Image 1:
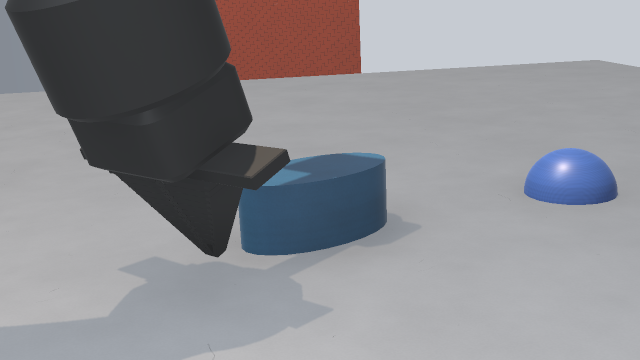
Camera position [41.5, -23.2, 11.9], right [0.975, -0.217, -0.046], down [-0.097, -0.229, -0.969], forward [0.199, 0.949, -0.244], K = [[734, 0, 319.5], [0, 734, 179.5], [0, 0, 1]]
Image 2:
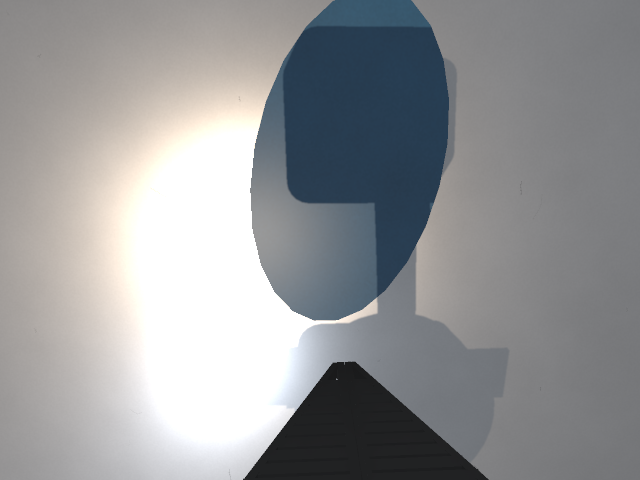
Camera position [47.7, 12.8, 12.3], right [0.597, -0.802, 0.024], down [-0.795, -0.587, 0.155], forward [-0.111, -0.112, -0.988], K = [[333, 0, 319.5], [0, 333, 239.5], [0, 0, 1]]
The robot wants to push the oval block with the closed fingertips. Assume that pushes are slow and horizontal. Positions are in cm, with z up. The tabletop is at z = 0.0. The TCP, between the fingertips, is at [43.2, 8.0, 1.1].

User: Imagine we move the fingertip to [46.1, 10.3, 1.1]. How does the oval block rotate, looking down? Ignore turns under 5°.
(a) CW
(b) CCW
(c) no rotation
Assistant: c

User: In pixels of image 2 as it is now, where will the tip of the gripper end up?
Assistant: [342, 267]

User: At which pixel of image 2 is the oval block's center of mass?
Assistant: [342, 169]

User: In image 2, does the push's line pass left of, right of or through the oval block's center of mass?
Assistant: Through it
